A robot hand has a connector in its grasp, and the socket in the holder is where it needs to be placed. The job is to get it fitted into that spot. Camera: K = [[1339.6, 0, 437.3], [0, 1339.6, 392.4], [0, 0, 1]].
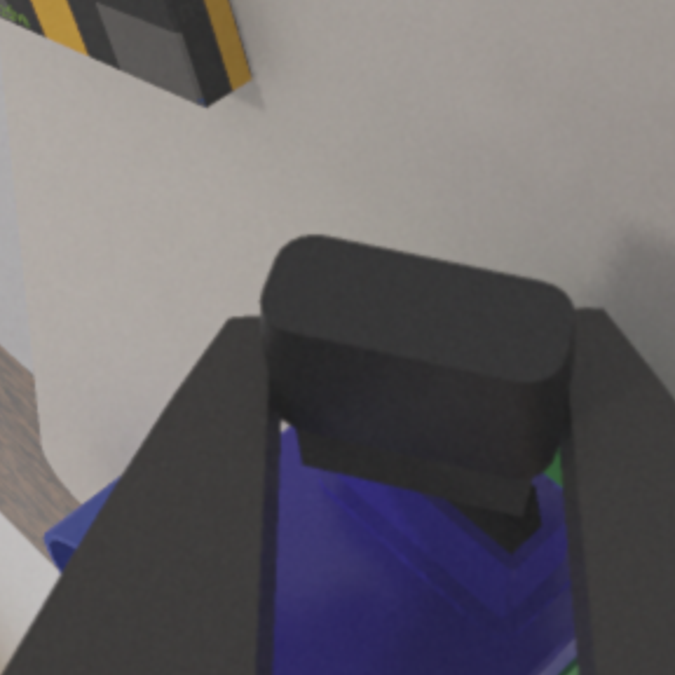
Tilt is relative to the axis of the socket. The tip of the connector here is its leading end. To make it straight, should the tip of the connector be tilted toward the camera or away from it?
The tip should be tilted 4° toward the camera.

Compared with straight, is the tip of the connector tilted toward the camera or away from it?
The tip is tilted 4° away from the camera.

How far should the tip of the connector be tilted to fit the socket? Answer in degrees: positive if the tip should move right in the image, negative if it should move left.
-2°

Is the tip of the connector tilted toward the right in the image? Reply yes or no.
yes

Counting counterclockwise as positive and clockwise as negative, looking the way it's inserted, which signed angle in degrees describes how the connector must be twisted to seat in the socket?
-29°

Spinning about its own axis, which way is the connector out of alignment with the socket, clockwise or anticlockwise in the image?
It's out anticlockwise.

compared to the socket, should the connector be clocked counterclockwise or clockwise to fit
clockwise

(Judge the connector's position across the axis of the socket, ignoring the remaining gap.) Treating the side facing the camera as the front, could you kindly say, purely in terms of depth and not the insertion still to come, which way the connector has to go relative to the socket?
Toward the back

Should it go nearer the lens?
No

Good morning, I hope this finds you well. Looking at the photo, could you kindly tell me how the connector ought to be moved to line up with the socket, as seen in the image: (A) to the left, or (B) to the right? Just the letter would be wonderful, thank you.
B
